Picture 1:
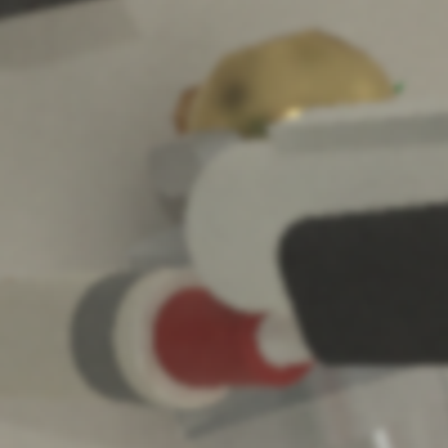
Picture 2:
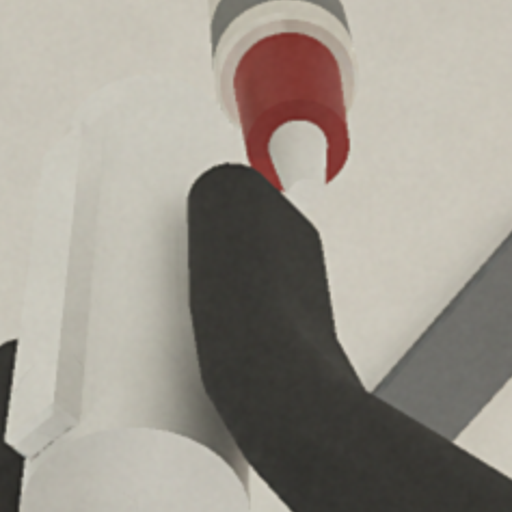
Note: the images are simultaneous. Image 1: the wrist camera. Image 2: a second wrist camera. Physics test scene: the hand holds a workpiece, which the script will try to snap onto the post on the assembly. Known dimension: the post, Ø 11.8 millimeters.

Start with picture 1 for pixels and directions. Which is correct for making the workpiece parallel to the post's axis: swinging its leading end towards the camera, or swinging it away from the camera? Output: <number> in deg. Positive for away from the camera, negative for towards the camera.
-2

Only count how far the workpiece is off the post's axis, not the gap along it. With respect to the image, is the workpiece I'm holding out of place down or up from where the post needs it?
up

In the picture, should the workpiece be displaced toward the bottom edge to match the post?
Yes

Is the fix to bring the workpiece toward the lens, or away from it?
Away from the lens, 12 mm.
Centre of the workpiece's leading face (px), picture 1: x=257, y=227
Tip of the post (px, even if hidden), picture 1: x=344, y=337
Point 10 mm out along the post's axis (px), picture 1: x=407, y=337
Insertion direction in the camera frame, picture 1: [-0.66, -0.04, 0.75]
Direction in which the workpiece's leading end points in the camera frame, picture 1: [-0.63, -0.08, 0.77]
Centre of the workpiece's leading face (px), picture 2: x=149, y=151
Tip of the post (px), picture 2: x=305, y=195
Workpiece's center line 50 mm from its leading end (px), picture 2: x=136, y=489
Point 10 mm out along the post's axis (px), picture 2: x=314, y=245
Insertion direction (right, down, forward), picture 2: [-0.01, -0.49, 0.87]
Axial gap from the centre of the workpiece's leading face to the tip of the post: 2 mm
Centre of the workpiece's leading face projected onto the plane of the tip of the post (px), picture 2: x=149, y=142
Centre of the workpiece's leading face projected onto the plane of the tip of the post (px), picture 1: x=245, y=227

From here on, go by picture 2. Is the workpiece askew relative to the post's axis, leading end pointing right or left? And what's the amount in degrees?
Right, 2°

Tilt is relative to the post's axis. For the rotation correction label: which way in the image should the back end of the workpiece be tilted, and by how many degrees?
Right, 2°
